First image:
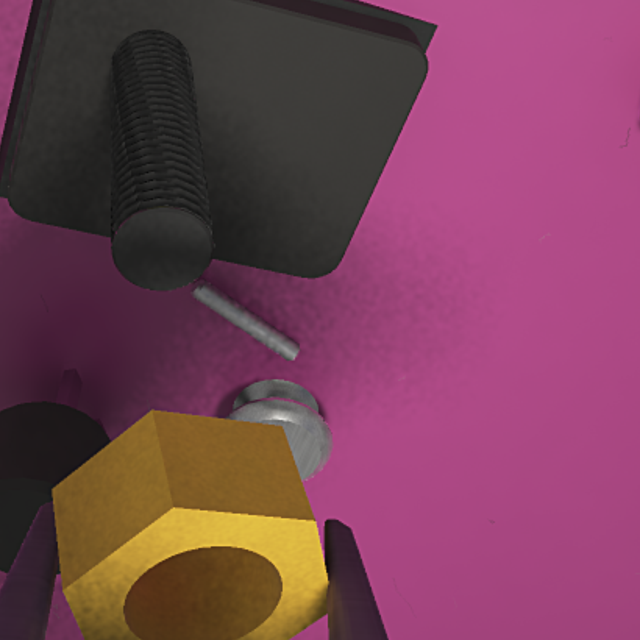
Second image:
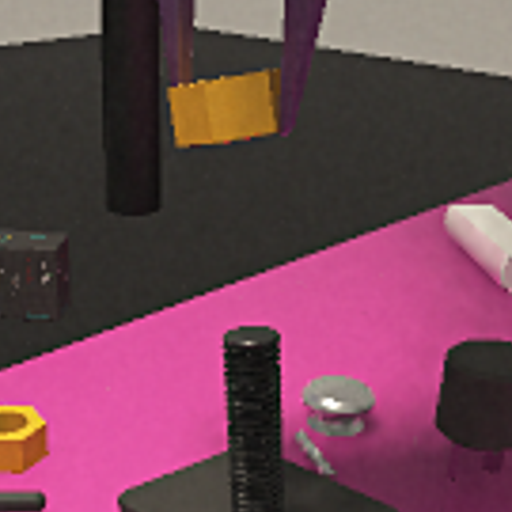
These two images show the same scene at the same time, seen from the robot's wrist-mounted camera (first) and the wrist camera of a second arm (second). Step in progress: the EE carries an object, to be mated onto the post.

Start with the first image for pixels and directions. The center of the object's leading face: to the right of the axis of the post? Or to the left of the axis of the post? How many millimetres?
Right, 0.3 mm
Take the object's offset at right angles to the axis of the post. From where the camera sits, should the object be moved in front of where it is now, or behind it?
behind
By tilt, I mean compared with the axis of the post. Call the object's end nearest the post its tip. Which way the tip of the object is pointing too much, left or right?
It points too much to the left.
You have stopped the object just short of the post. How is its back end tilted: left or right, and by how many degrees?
Right, 7°
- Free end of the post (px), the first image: [163, 252]
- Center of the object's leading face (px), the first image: [180, 500]
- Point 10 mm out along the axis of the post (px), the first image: [165, 284]
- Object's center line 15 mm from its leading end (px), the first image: [200, 587]
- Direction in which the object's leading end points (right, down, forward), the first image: [-0.16, -0.58, 0.80]
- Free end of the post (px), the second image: [251, 334]
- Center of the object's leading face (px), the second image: [236, 136]
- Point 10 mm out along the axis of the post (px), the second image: [249, 305]
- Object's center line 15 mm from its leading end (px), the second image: [229, 84]
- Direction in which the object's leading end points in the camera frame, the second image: [0.16, 0.92, 0.35]
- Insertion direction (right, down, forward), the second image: [0.07, 0.91, 0.42]
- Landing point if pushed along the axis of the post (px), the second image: [244, 337]
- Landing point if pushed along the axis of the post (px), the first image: [163, 236]
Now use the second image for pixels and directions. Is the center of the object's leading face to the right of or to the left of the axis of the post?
Left
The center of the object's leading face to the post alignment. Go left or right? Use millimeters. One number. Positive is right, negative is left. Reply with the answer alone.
2.1
